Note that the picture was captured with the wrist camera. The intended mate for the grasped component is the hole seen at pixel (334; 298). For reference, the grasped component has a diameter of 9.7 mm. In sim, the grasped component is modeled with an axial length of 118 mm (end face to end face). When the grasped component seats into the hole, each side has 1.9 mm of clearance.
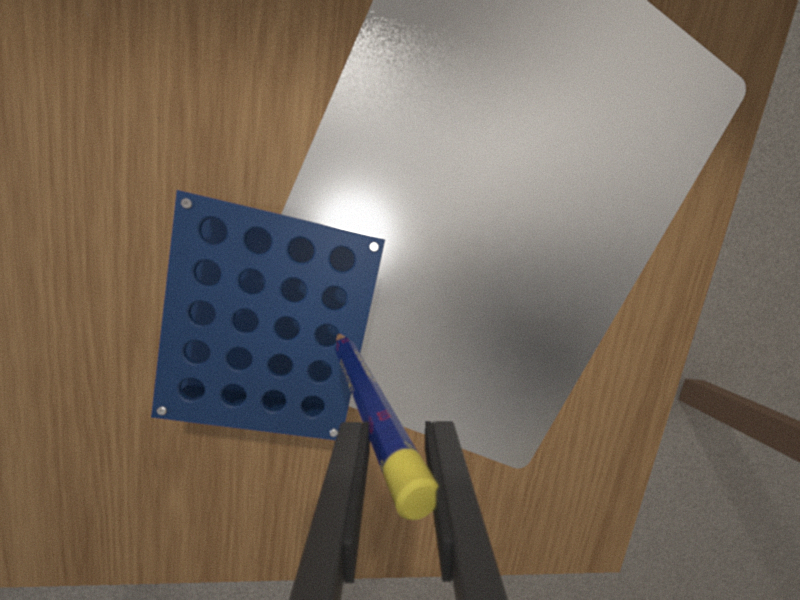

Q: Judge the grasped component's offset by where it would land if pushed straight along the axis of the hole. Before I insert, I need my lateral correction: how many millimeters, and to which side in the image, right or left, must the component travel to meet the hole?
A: 2.1 mm, left
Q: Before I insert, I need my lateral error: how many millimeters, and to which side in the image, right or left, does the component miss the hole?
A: 2.1 mm, right
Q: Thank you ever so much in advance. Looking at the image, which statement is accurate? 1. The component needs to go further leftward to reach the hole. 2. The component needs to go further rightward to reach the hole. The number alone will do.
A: 1
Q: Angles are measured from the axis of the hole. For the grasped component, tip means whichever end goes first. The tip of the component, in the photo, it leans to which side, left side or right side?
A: left
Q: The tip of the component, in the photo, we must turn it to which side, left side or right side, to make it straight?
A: right
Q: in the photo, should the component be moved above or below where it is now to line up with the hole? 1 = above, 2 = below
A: 1
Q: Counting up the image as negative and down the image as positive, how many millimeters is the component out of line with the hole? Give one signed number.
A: +16.9 mm
